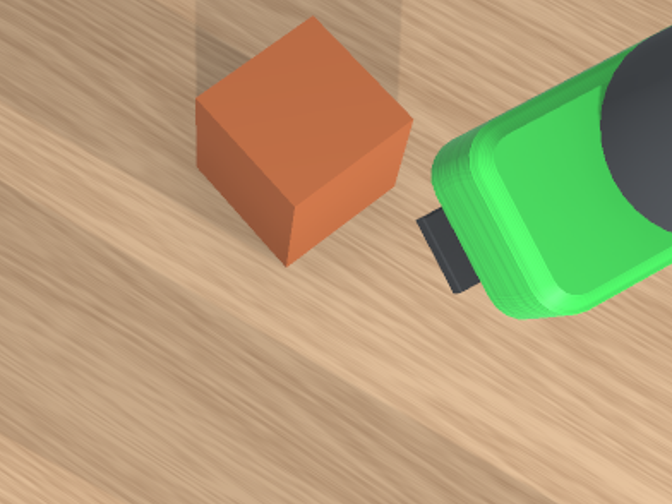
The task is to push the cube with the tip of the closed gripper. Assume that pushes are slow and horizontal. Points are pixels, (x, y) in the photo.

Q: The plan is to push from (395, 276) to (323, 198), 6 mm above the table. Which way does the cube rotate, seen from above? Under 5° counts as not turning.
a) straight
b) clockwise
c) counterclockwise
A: a
